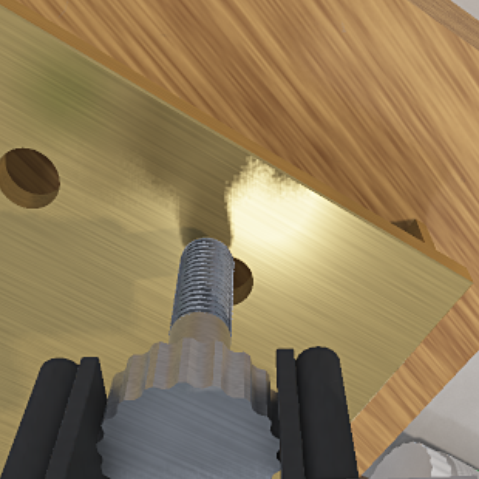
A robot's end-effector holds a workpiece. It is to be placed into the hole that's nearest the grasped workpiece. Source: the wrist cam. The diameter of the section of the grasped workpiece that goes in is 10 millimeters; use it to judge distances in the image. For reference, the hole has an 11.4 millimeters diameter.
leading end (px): [207, 260]
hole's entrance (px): [224, 281]
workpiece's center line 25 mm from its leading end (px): [200, 333]
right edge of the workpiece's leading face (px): [232, 262]
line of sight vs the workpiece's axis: 28°
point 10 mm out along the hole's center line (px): [223, 308]
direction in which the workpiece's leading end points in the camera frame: [0.01, -0.60, 0.80]
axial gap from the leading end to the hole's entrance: 5 mm
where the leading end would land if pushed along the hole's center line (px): [208, 248]
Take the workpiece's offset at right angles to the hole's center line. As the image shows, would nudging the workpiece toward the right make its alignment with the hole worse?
No
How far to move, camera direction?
7 mm away from the camera.
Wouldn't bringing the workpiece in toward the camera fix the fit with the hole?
No
